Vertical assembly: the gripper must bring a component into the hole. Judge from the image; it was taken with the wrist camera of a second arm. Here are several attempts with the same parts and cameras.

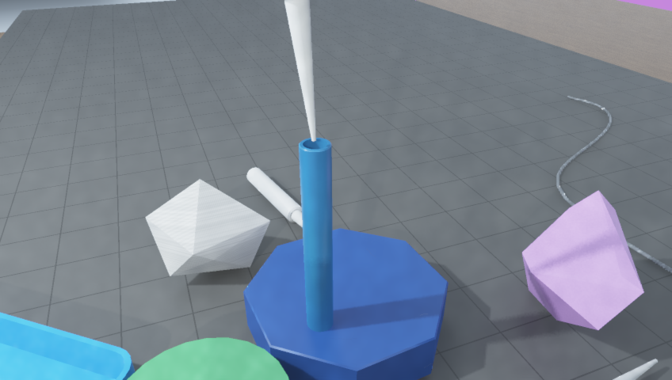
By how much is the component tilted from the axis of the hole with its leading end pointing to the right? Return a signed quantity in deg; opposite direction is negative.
5

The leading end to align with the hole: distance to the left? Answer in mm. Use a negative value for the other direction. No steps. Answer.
0

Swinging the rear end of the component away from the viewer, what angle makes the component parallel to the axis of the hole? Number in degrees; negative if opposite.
-2
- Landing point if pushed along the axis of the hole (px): (314, 147)

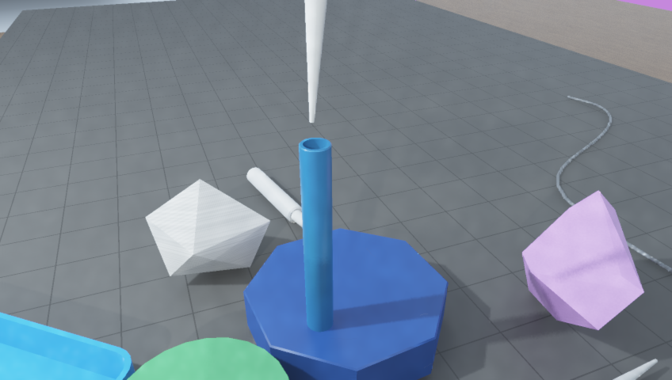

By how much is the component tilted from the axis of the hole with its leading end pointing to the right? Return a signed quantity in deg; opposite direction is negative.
-3

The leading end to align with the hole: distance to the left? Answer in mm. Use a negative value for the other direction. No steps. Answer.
-1

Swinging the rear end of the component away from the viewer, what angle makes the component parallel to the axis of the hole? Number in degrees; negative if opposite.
-1
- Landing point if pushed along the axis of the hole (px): (313, 153)

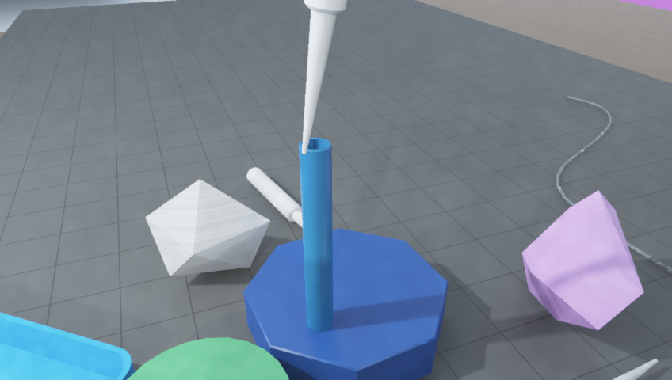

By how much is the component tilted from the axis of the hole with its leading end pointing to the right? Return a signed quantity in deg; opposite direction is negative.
-9

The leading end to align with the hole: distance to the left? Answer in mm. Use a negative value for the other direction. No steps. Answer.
-4

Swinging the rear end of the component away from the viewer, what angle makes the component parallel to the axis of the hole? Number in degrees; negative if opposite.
2
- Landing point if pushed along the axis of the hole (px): (304, 155)

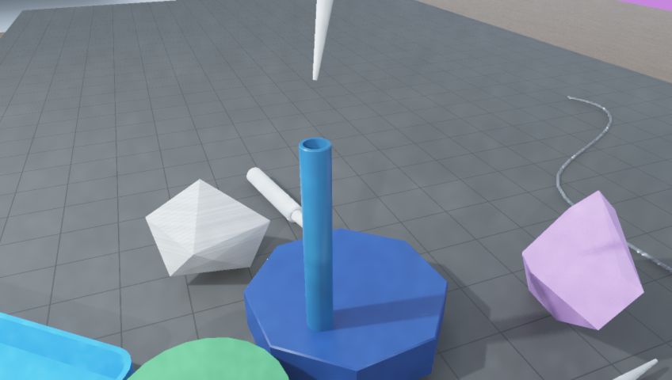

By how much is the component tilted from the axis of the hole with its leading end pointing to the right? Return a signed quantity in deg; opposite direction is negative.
-8

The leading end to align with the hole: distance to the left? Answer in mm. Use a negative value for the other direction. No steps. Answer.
1

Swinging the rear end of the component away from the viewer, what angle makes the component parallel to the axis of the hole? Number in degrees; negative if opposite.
4
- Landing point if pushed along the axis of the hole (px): (316, 146)

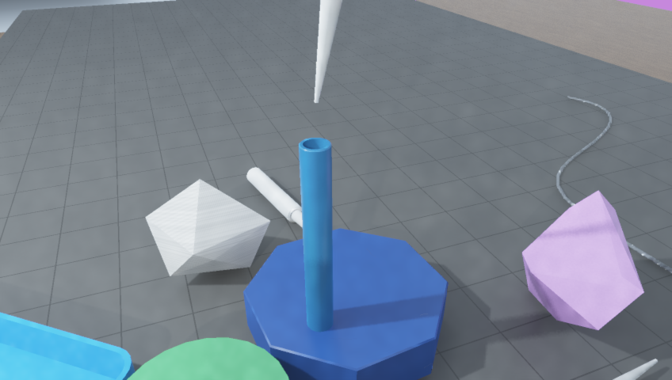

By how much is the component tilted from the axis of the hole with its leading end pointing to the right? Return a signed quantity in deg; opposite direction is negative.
-8

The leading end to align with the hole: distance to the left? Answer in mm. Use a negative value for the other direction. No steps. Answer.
1

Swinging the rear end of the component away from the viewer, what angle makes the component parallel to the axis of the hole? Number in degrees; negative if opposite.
17
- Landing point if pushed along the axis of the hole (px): (317, 129)

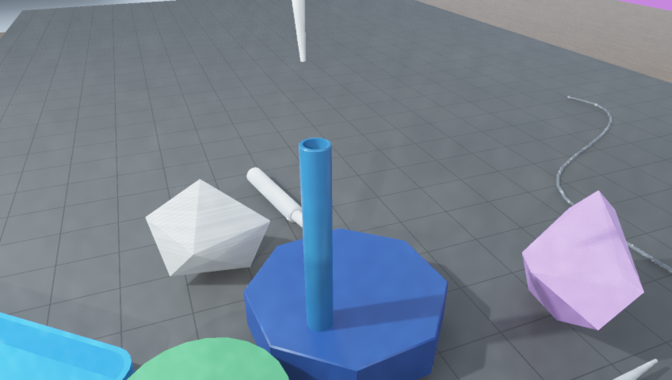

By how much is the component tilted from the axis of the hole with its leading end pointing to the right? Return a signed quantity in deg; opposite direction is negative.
2

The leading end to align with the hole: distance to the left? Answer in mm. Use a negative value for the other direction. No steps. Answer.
-3

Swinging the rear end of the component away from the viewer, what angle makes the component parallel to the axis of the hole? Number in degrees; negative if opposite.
-1
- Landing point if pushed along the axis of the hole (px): (306, 143)

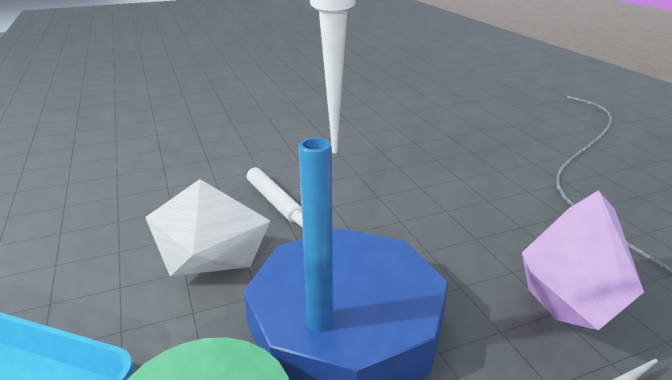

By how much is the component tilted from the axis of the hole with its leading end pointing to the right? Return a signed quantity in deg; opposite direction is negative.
0

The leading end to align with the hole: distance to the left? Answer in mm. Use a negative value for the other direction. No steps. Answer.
7

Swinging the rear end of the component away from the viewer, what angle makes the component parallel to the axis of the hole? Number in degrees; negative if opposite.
9
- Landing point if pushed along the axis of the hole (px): (334, 161)

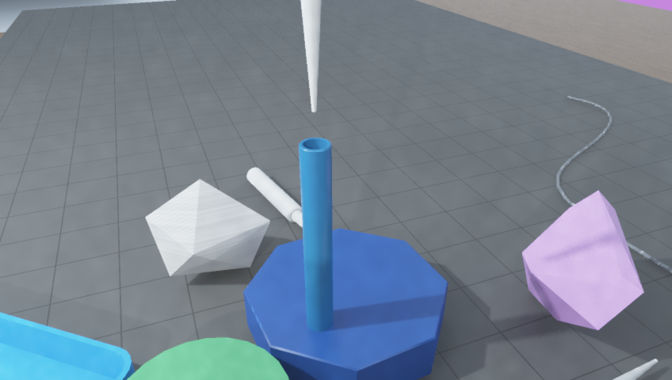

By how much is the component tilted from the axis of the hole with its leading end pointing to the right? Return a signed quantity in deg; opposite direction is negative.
0

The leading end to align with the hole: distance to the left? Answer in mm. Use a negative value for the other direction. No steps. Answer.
0

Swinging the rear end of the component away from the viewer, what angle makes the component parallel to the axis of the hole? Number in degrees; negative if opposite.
0
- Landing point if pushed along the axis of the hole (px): (315, 143)
